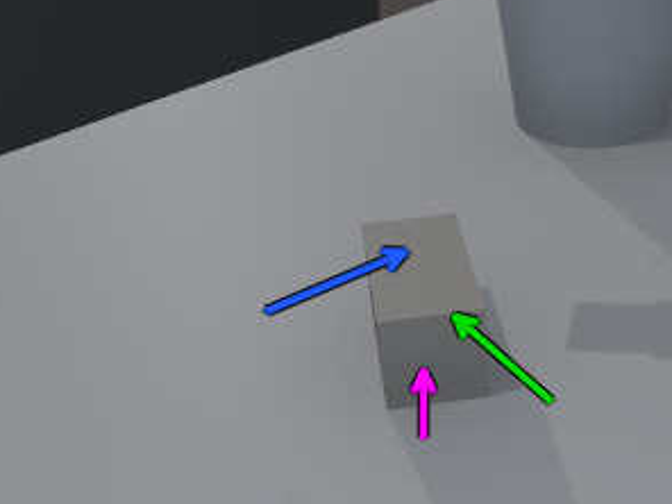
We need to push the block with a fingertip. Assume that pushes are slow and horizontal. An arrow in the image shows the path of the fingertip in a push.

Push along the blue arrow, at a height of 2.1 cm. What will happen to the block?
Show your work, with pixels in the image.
The push goes from [268, 310] to [404, 252].
In the image, it goes mostly right.
The center of mass is at [422, 306]. Projected to the push's height, it's at [421, 286].
The push's line passes above the center of mass.
Pushing right, above the center of mass, turns it clockwise.
Answer: It slides, and turns clockwise by about 35° (seen from above).
